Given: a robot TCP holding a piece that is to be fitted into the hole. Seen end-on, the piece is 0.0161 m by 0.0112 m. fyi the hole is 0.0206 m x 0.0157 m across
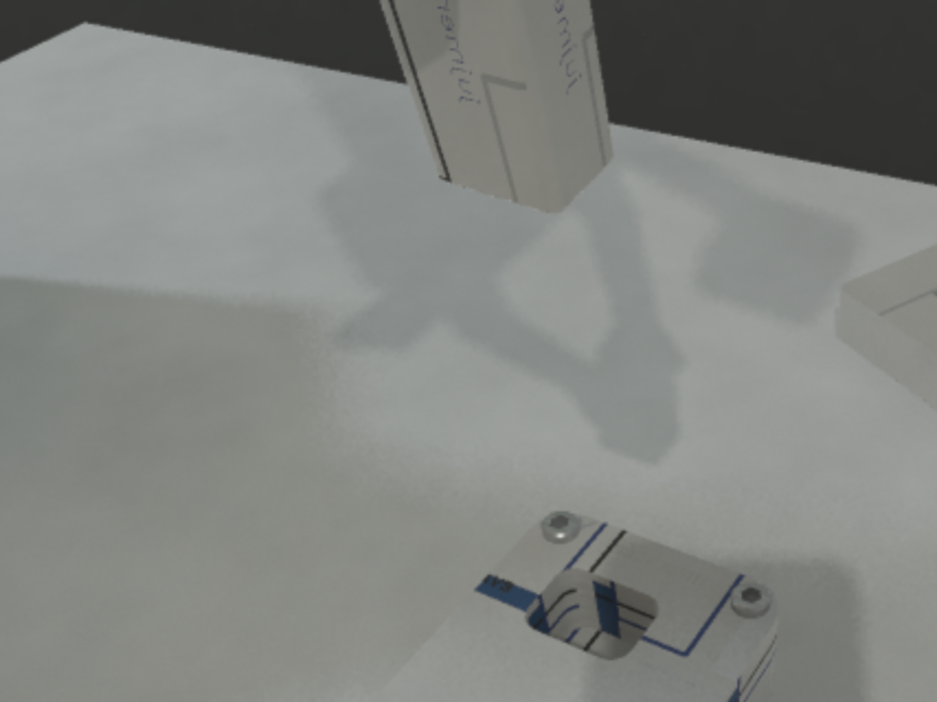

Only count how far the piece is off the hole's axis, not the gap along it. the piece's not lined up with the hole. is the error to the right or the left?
to the right
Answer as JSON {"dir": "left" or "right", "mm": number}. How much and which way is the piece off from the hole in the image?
{"dir": "right", "mm": 1}
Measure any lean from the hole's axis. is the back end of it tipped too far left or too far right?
left
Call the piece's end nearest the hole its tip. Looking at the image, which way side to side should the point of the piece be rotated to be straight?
Left
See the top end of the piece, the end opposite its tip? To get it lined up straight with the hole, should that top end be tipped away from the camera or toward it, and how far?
Away from the camera, 6.3 degrees.
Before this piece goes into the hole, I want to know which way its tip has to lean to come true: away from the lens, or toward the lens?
Toward the lens
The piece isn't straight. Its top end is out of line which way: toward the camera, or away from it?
toward
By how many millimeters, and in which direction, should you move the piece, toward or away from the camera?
1 mm away from the camera
